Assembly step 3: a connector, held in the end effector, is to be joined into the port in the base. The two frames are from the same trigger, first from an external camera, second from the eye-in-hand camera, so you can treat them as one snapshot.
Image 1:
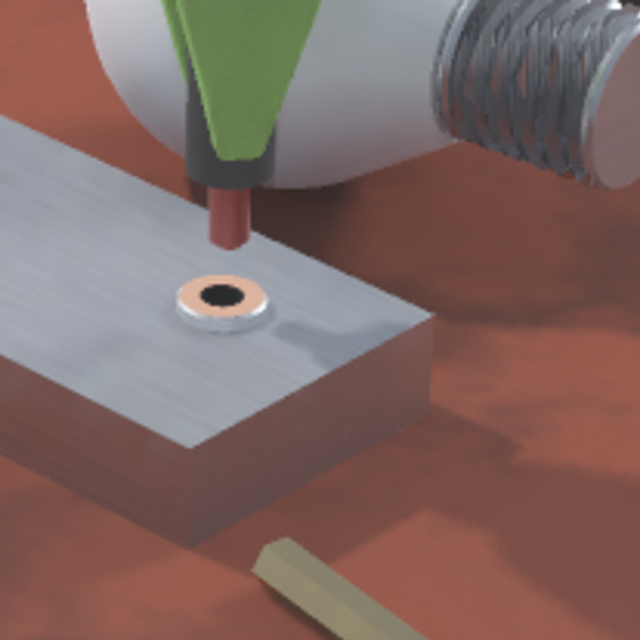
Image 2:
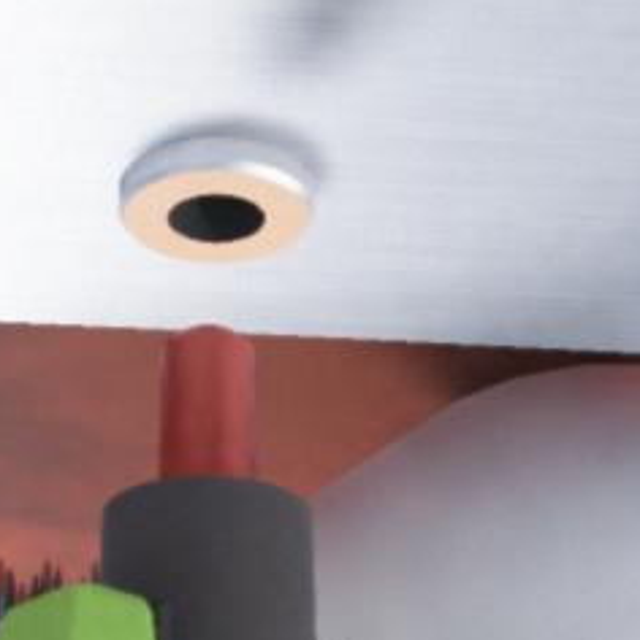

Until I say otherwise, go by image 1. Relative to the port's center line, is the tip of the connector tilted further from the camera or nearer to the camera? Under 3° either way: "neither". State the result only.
neither
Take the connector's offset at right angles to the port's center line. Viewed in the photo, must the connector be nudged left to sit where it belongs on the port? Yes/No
Yes
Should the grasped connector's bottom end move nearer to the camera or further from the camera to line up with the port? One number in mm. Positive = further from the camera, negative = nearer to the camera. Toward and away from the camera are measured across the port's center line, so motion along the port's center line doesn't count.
-0.2
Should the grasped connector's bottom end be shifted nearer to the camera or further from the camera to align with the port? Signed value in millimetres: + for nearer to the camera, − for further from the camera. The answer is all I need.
0.2
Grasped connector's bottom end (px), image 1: (228, 243)
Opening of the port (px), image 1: (222, 295)
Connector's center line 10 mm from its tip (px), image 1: (230, 175)
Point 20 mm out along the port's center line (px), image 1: (225, 161)
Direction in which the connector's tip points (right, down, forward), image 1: [-0.04, 0.81, 0.59]
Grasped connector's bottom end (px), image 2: (207, 339)
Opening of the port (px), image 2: (216, 218)
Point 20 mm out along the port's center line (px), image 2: (215, 532)
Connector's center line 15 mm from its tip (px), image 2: (206, 587)
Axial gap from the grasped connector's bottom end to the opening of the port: 7.9 mm
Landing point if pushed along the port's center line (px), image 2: (208, 222)
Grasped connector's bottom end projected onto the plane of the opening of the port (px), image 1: (227, 295)
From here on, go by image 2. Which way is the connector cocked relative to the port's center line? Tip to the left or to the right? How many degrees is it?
0°
